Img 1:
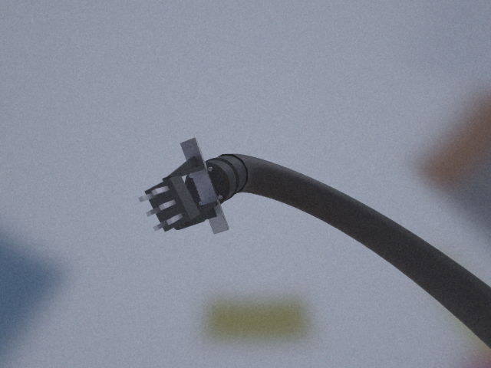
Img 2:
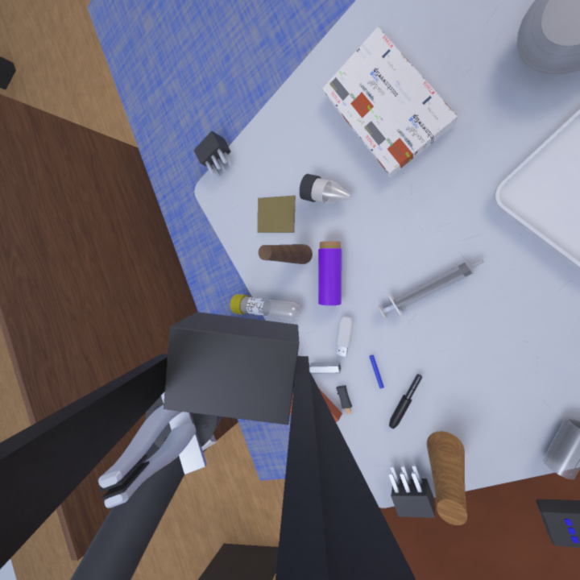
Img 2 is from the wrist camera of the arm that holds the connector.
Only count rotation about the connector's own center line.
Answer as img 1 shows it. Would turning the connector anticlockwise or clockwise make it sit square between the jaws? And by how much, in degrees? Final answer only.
7° clockwise
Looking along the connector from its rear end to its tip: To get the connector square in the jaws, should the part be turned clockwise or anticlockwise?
anticlockwise
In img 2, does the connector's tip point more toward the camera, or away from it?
away
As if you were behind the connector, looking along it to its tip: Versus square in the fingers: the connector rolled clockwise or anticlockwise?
clockwise
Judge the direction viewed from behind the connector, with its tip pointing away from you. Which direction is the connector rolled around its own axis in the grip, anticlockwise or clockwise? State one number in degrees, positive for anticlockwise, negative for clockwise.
-7
